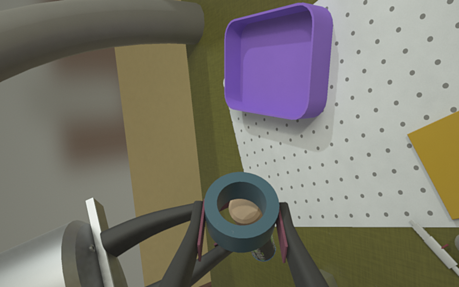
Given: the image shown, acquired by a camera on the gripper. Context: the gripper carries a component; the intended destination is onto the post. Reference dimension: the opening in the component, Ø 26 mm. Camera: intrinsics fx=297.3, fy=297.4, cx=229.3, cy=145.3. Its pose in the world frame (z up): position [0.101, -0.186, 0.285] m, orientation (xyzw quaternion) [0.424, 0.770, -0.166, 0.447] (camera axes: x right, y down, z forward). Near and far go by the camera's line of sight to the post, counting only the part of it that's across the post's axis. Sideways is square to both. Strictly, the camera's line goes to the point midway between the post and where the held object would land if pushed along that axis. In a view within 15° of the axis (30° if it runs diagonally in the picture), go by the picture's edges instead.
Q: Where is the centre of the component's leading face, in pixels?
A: (240, 218)
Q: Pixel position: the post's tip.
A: (244, 206)
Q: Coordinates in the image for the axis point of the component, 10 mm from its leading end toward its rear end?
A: (241, 210)
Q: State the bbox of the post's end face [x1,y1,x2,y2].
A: [231, 193, 258, 219]
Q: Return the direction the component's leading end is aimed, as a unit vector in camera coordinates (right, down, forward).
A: [-0.01, 0.66, 0.76]
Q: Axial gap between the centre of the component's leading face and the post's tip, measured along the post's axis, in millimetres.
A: 16.3 mm
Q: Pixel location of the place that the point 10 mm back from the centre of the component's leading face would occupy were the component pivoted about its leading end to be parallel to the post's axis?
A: (237, 213)
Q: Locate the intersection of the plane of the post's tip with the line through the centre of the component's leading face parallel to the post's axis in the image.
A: (244, 225)
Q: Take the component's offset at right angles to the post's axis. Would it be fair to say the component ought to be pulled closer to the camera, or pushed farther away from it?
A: pushed
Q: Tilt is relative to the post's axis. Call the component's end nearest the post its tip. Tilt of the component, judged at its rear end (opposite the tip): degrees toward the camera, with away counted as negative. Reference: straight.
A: -7°
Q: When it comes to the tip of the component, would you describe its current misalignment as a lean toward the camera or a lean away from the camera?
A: Toward
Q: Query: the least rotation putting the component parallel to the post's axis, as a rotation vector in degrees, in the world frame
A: [0, 15, -5]
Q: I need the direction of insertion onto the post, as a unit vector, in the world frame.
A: [0.81, -0.18, -0.56]
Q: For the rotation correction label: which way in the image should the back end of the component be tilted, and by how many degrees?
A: Left, 14°
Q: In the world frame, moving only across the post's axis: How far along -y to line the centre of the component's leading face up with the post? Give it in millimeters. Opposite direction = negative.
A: 10.0
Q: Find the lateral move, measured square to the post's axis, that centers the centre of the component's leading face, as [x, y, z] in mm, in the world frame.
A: [-5.7, -10.0, -5.1]
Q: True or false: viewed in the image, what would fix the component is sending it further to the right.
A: True
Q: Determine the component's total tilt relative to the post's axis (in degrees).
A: 16
